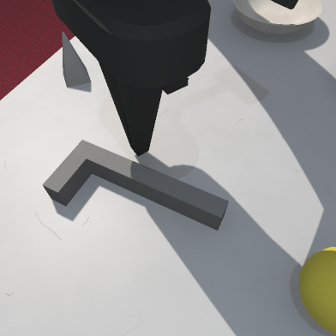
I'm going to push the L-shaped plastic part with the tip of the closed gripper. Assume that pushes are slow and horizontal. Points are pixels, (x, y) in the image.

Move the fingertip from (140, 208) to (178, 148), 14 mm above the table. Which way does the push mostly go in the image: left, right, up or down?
up

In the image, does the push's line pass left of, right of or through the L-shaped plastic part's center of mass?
Right of it

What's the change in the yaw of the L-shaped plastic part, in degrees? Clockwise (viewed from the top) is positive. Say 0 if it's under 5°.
-44
